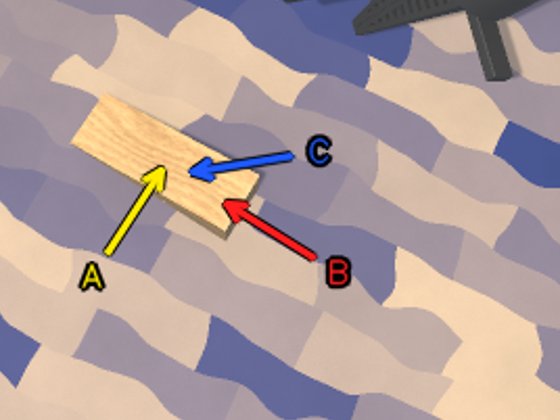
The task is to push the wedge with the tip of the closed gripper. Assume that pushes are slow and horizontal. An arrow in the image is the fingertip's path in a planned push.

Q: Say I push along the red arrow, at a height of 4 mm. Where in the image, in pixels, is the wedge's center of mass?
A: (185, 175)

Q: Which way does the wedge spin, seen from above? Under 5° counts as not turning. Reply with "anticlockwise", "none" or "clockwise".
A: none
